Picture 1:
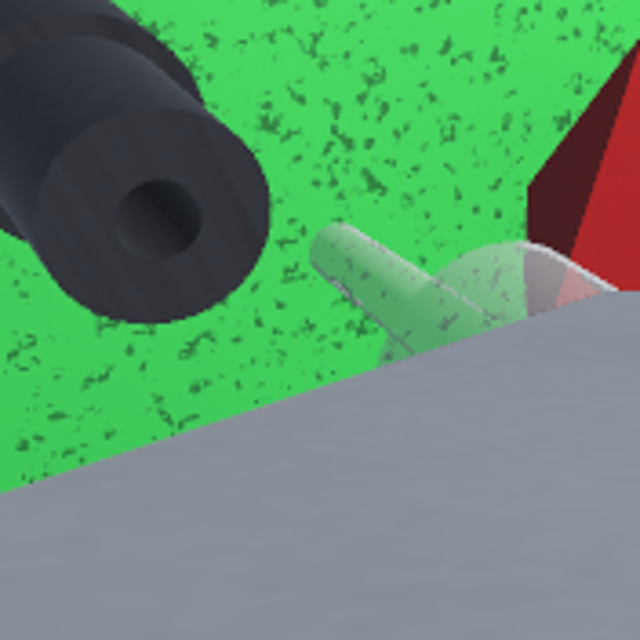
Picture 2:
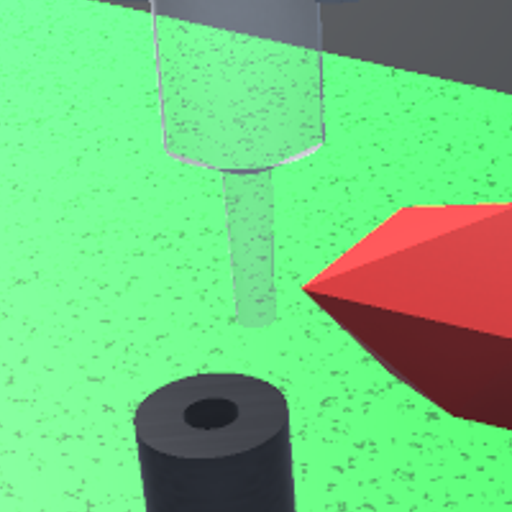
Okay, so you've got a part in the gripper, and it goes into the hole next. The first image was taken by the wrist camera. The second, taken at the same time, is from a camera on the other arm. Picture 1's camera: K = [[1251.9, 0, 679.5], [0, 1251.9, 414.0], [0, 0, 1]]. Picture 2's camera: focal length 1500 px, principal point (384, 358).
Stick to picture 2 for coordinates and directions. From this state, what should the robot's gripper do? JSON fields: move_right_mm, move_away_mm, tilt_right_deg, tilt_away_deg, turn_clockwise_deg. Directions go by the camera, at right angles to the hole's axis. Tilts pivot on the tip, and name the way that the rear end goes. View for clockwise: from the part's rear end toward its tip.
{"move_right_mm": -6.3, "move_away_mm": -10.2, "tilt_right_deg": -1, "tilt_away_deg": -4, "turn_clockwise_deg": 0}
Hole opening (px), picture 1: (159, 220)
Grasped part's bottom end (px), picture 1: (335, 249)
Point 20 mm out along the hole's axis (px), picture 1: (255, 325)
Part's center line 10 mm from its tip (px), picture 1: (398, 296)
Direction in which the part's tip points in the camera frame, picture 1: [-0.65, -0.44, 0.62]
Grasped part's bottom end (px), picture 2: (256, 319)
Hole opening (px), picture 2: (211, 413)
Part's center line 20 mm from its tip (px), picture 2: (246, 162)
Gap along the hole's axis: 6.1 mm
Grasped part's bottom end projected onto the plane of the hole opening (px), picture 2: (259, 363)
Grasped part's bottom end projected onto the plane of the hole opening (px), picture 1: (305, 222)
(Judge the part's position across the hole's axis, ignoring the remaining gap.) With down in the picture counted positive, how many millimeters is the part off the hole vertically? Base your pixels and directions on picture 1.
3.6 mm
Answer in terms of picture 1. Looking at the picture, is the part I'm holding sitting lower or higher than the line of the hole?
lower
